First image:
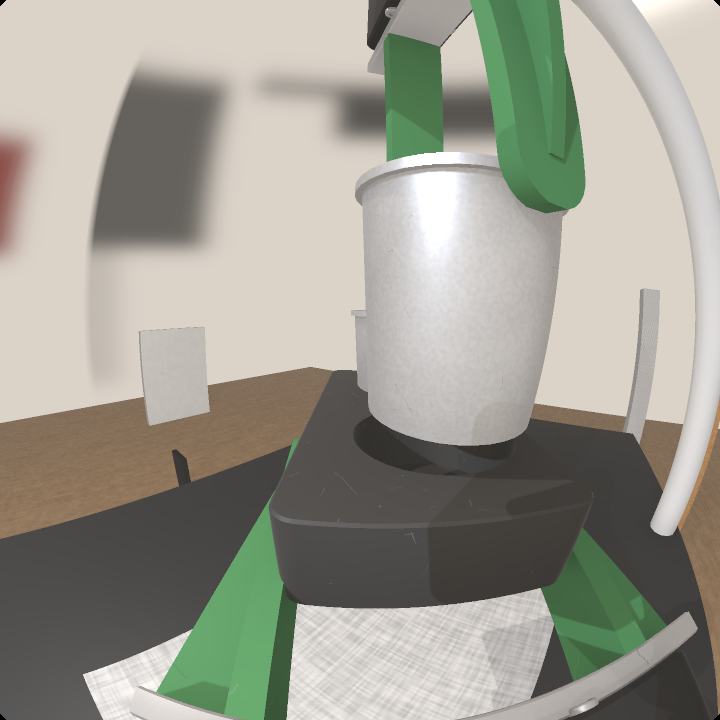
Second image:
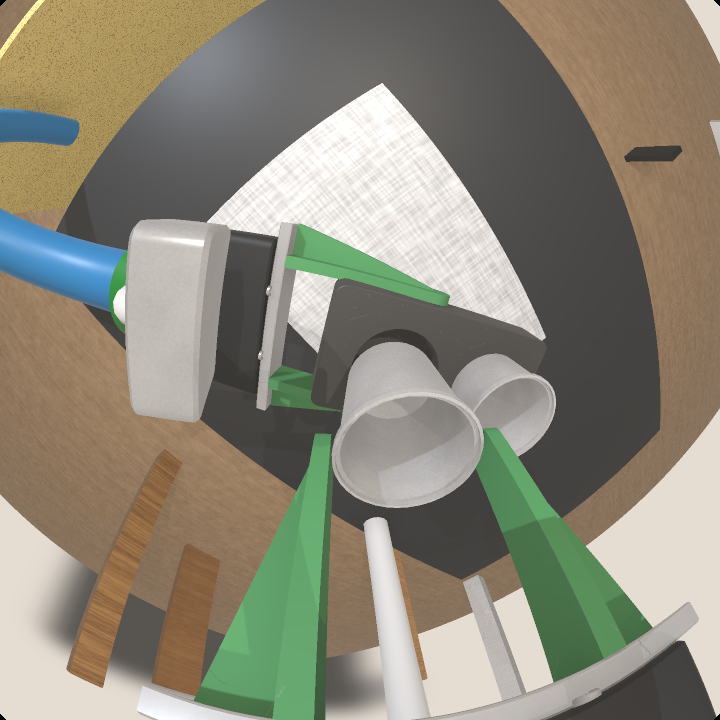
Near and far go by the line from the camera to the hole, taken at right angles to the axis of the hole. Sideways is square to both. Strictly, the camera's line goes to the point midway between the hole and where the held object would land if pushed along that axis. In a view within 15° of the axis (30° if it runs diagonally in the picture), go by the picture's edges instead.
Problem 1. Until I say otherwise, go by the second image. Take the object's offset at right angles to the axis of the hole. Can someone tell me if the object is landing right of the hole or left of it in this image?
It's landing left of it.
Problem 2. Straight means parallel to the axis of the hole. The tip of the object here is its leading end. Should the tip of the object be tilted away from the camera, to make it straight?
No
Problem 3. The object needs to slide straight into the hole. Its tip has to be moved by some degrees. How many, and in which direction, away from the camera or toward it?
2 degrees, toward the camera.
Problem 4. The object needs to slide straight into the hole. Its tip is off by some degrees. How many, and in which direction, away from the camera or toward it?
2 degrees, away from the camera.
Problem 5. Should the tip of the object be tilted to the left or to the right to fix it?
The tip should be tilted to the left.
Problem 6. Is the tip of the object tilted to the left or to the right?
The tip is tilted to the right.
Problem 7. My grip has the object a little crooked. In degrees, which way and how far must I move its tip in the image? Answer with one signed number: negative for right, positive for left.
3°
